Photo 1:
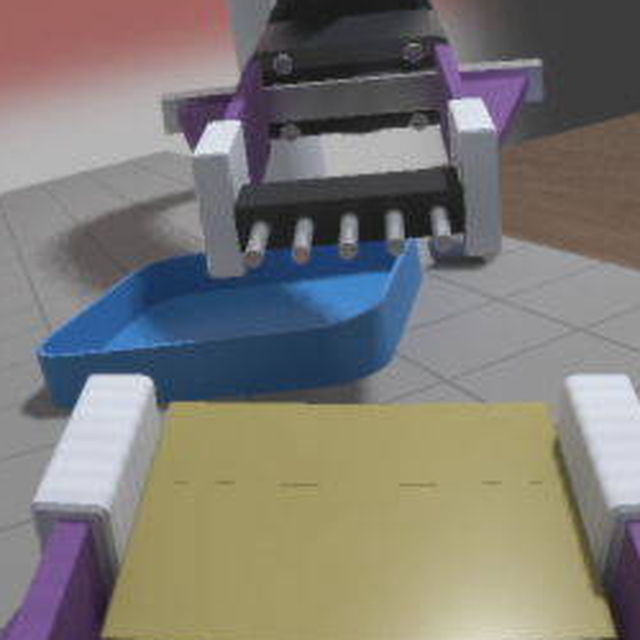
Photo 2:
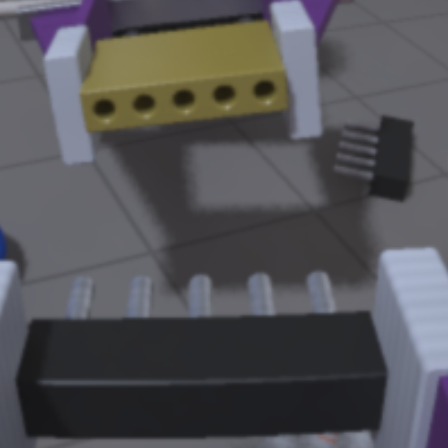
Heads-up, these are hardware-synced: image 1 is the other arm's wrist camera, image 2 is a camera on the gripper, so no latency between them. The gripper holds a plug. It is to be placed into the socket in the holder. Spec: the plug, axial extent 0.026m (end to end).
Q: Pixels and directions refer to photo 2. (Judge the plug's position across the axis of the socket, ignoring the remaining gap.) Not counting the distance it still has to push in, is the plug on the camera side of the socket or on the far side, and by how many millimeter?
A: On the far side, 4 mm.
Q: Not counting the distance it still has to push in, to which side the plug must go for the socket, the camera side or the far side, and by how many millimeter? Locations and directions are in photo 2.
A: To the camera side, 4 mm.
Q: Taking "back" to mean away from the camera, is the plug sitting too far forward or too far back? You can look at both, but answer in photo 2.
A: too far back
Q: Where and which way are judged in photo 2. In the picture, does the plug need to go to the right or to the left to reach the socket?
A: It needs to go to the left.
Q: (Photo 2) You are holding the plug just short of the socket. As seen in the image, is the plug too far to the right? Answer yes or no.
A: Yes
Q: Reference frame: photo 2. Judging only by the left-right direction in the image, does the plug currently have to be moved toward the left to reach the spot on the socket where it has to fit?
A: Yes
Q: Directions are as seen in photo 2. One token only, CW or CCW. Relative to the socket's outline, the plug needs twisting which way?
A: CCW
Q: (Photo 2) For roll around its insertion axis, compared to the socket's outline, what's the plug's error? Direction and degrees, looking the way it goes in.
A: Clockwise 5°
